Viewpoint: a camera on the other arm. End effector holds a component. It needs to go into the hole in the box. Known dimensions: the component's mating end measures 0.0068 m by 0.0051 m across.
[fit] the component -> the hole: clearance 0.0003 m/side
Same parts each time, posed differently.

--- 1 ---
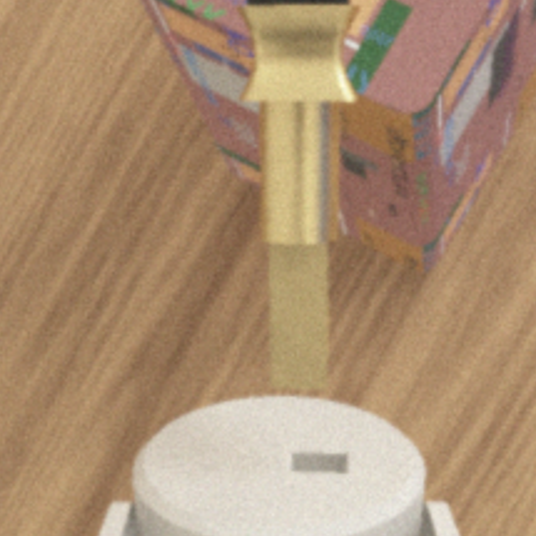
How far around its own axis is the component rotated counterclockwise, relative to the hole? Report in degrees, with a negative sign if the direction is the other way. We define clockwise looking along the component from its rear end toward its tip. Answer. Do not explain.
+1.0
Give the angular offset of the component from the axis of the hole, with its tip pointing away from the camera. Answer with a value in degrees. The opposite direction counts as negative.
-9.2
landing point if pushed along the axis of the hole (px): [298, 475]

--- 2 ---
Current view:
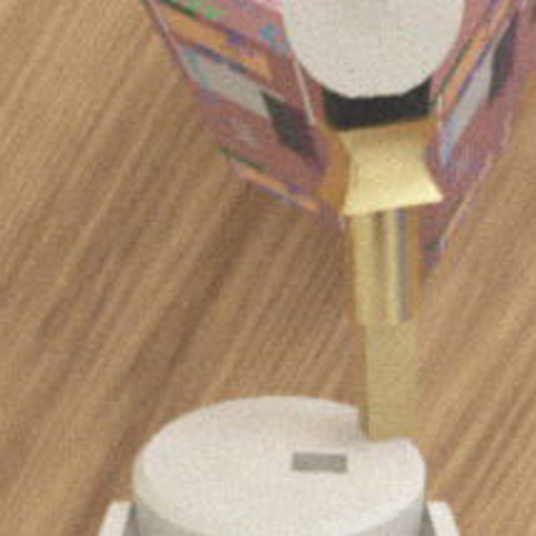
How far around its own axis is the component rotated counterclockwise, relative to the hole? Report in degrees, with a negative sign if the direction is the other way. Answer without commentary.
+18.3
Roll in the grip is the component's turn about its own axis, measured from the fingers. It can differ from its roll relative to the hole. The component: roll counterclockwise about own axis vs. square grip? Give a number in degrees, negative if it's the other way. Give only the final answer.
+18.3
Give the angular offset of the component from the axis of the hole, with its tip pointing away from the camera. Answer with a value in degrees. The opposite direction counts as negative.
+1.3
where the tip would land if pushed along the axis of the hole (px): [387, 437]

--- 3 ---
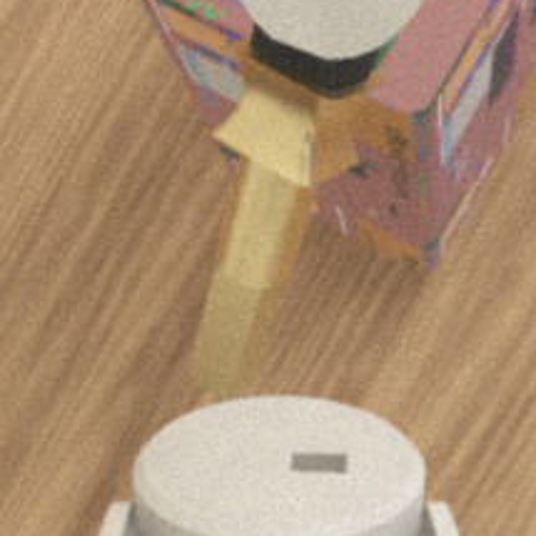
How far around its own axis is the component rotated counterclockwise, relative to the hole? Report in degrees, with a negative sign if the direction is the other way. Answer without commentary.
-28.9
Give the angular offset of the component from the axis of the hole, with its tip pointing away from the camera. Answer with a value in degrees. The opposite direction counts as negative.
+13.1
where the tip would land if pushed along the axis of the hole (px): [222, 459]

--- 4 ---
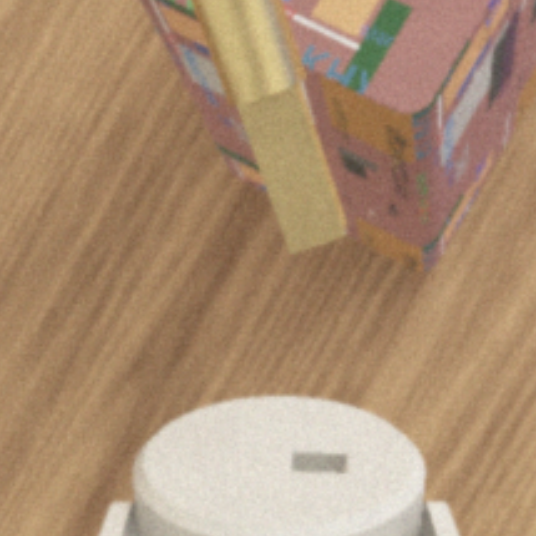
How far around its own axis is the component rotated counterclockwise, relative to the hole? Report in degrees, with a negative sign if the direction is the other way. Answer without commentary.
-0.9
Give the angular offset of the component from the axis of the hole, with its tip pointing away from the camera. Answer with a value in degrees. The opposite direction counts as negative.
-1.5
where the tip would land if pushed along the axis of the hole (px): [315, 465]

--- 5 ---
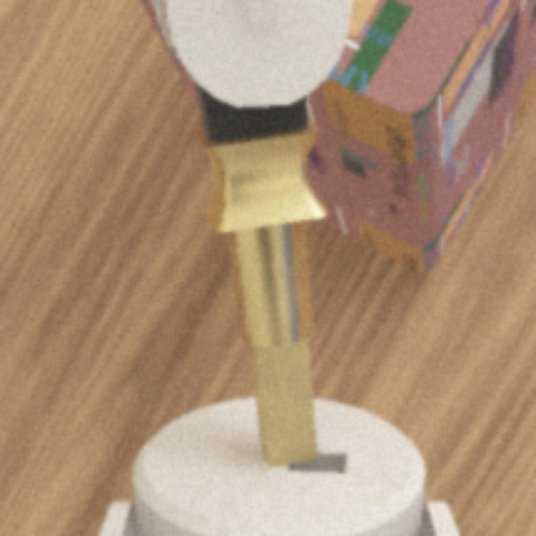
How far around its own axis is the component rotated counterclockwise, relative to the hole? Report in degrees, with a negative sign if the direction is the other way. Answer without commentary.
+15.9
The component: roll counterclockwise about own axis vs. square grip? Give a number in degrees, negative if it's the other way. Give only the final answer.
+0.1
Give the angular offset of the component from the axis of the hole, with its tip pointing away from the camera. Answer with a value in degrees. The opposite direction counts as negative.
-0.3
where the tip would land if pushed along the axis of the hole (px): [289, 459]

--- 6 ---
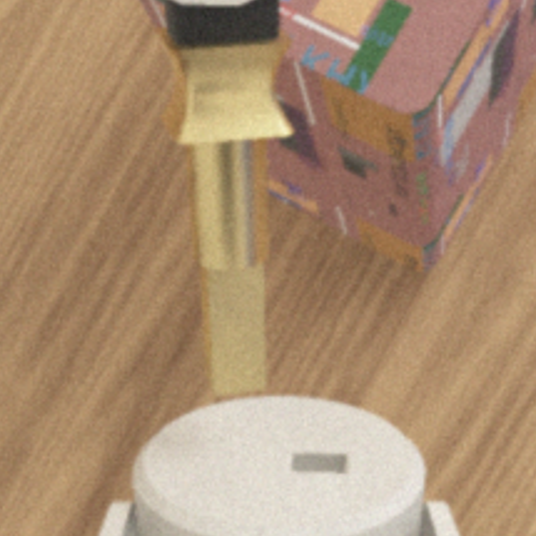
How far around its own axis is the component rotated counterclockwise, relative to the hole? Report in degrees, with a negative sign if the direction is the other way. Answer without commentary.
+18.7
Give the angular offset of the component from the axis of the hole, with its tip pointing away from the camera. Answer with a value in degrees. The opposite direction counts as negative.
+4.2
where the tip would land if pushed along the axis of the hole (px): [237, 457]

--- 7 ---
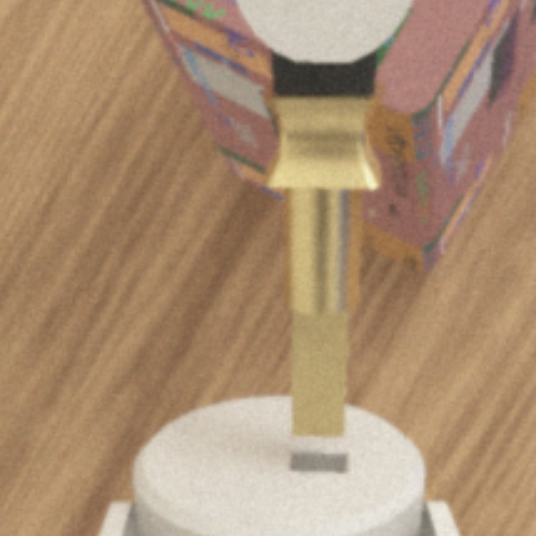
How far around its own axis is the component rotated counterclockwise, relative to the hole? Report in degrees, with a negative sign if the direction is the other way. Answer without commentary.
0.0
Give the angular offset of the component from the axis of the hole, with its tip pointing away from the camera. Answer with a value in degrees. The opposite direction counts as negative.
0.0
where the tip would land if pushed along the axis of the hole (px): [318, 460]

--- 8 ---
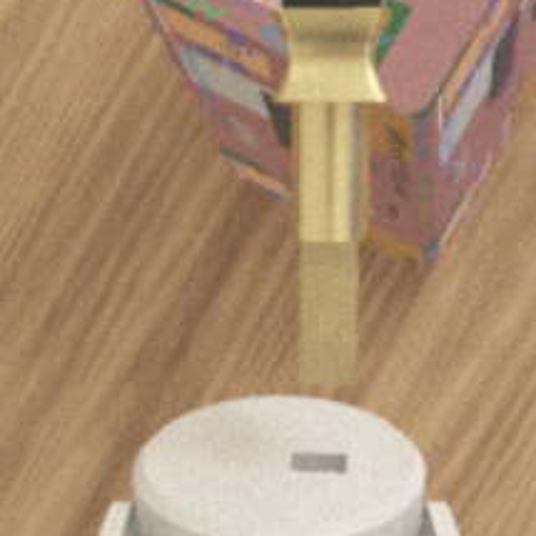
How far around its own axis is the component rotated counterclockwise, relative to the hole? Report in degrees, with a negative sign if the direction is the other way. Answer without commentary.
-0.5
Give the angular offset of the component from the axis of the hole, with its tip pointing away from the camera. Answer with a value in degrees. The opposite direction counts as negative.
-11.1
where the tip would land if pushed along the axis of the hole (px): [326, 466]
